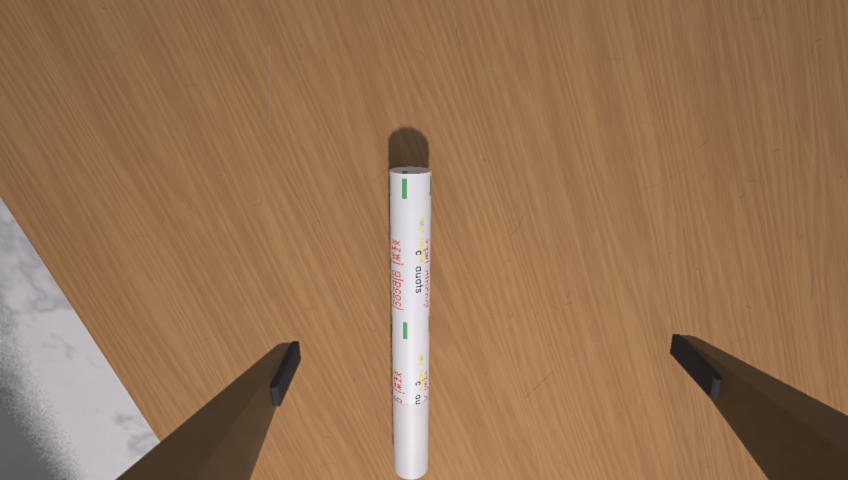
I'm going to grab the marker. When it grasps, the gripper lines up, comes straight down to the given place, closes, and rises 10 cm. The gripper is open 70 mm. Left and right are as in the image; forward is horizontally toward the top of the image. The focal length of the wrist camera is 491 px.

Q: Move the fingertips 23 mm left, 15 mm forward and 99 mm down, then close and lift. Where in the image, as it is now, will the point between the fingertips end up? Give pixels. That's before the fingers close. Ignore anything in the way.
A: (394, 172)

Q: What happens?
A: It slips out of the fingers as they lift.

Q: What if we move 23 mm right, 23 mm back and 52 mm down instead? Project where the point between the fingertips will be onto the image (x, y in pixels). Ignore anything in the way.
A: (537, 324)

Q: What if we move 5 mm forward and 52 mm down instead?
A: (464, 237)

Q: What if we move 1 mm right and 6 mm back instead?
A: (487, 373)

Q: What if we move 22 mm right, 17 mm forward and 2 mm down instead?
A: (605, 260)

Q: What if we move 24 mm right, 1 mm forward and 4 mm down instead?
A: (604, 331)

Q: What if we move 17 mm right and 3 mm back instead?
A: (575, 358)

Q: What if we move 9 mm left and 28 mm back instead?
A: (437, 465)

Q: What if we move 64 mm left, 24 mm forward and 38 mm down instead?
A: (211, 180)
